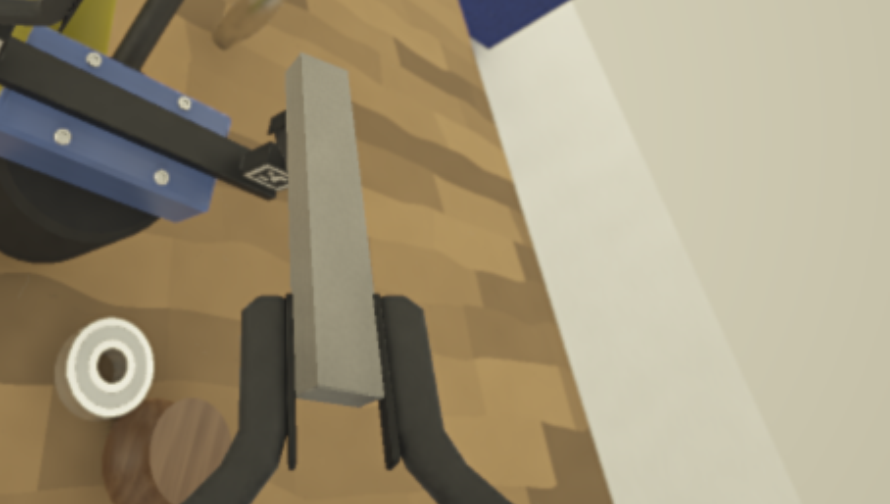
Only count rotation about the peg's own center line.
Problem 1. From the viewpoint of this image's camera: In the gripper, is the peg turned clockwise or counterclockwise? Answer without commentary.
Clockwise

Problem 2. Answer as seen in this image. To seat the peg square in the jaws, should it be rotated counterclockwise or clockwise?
Counterclockwise

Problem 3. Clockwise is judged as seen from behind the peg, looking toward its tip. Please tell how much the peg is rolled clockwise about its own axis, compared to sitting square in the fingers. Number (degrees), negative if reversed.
28.2

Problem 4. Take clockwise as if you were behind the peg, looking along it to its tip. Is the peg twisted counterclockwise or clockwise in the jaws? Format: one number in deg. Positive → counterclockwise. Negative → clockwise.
-28.2
